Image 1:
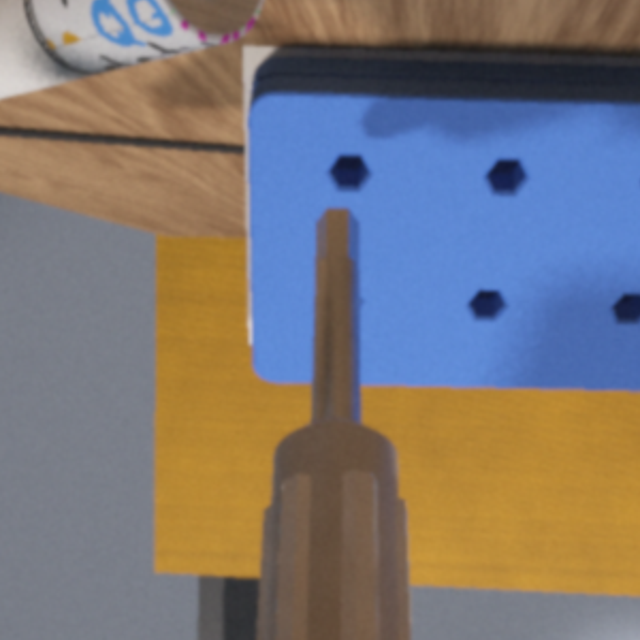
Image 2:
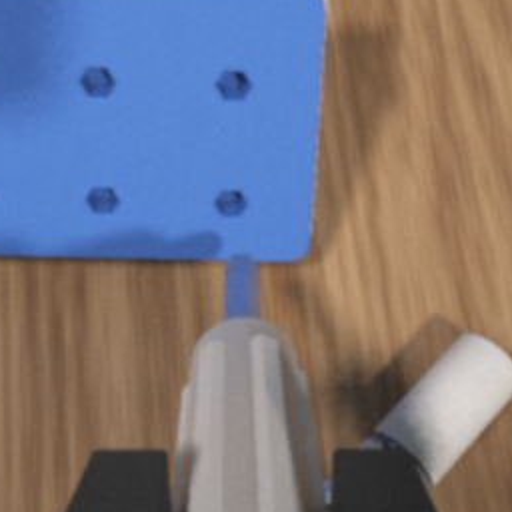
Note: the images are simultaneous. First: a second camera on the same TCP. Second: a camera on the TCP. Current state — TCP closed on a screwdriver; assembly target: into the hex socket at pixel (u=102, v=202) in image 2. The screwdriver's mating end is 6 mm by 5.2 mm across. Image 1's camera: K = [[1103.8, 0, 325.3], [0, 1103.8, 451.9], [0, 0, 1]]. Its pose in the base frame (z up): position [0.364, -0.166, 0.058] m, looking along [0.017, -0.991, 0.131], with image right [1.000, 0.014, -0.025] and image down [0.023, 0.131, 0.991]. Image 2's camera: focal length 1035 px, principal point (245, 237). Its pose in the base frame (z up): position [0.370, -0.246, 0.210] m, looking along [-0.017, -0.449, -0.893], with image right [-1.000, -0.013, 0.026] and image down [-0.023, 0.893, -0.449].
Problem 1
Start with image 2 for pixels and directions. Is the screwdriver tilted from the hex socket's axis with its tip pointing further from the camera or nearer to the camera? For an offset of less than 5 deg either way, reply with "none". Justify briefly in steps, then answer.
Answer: If it were straight, the screwdriver would be seen about 31° from end-on
It's seen about 19° from end-on
Its back end leans 31 - 19 = 12° nearer to the camera, so its tip points further from the camera
Answer: Further
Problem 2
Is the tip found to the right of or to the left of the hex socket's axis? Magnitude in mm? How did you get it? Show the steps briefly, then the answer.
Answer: Tip at (241, 267), hex socket at (102, 202)
Gap along the axis ≈ 18.8 mm
Pushed straight in, it lands at (241, 217)
Its miss has a component of 139.2 px to the right
Scale that way ≈ 5.3 px/mm
Offset = 139.2 / 5.3 = 26.3 mm
Answer: Right, 26.3 mm
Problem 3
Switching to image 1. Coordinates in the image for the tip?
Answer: (337, 220)
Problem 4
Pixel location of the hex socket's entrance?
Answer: (506, 176)
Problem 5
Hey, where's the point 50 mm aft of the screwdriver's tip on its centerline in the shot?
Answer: (335, 523)
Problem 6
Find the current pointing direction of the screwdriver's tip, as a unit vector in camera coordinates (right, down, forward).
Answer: [0.01, -0.80, 0.60]
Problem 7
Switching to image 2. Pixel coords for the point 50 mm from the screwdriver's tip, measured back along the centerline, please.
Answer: (245, 395)
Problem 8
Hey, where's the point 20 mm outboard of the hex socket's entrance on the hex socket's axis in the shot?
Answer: (89, 255)
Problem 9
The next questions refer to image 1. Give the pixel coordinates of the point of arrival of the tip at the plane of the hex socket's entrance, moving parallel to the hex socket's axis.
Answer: (337, 157)
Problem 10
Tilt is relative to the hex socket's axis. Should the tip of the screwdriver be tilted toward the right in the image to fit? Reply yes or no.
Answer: no
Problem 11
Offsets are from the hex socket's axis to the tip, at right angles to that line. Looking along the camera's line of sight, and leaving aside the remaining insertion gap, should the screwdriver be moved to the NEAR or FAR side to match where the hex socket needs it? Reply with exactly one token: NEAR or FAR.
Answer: FAR
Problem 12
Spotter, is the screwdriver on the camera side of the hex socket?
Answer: Yes
